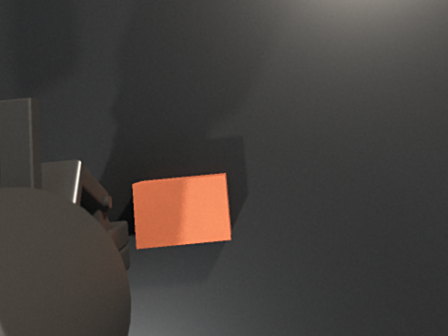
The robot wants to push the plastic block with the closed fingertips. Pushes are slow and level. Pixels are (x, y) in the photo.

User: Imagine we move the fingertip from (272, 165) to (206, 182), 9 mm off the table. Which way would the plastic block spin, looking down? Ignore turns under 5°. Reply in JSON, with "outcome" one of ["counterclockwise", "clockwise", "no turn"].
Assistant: {"outcome": "counterclockwise"}
